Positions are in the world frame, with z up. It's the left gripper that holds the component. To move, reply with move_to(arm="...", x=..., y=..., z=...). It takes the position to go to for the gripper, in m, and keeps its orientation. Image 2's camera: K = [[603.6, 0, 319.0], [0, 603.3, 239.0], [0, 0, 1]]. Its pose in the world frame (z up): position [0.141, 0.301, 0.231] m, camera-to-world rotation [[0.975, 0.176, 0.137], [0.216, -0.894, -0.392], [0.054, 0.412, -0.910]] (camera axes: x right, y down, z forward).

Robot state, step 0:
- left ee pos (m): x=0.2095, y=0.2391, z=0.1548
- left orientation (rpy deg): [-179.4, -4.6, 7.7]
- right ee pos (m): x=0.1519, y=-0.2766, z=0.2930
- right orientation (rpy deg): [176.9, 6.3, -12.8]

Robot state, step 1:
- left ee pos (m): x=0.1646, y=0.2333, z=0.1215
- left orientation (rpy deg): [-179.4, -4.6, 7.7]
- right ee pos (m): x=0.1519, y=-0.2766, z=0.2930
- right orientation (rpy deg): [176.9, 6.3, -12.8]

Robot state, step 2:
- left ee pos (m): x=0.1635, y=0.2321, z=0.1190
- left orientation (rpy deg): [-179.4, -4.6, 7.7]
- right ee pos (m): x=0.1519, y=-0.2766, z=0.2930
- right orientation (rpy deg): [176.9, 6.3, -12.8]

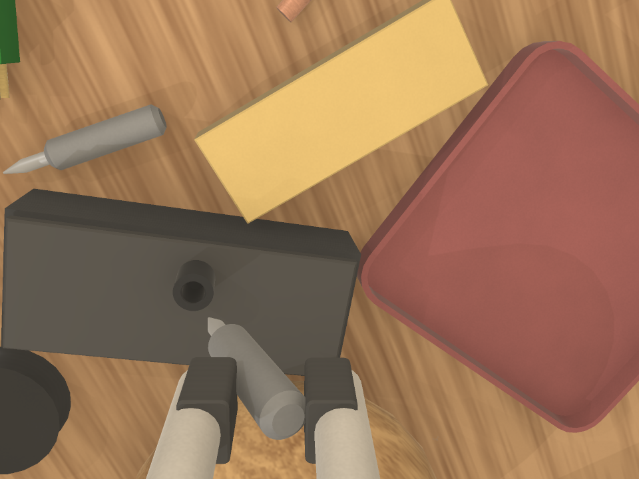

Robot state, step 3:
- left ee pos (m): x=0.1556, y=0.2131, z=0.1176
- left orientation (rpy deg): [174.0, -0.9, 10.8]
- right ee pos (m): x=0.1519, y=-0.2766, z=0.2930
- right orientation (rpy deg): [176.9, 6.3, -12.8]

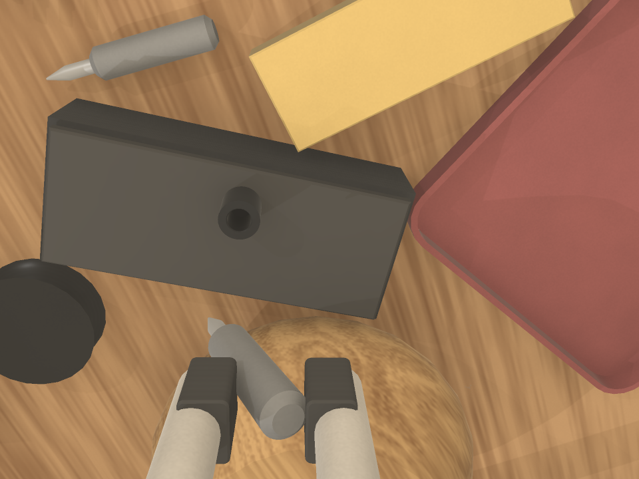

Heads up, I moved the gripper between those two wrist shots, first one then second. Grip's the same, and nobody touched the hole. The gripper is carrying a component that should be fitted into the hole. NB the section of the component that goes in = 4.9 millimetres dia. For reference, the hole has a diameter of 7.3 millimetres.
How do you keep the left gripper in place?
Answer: move_to(arm="left", x=0.1556, y=0.2131, z=0.1176)
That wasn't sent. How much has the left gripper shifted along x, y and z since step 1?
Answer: x=-0.0090, y=-0.0202, z=-0.0039
